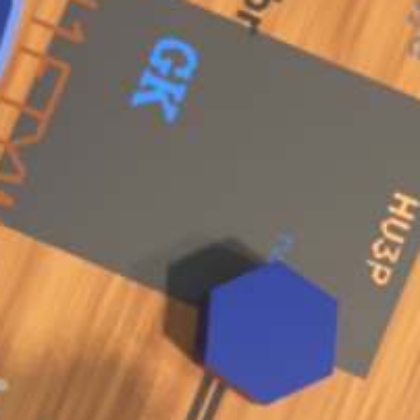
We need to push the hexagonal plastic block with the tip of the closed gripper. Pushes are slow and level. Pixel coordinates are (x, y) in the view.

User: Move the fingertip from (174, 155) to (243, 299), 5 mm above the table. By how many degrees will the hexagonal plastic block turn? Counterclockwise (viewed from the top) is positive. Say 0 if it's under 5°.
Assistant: 0
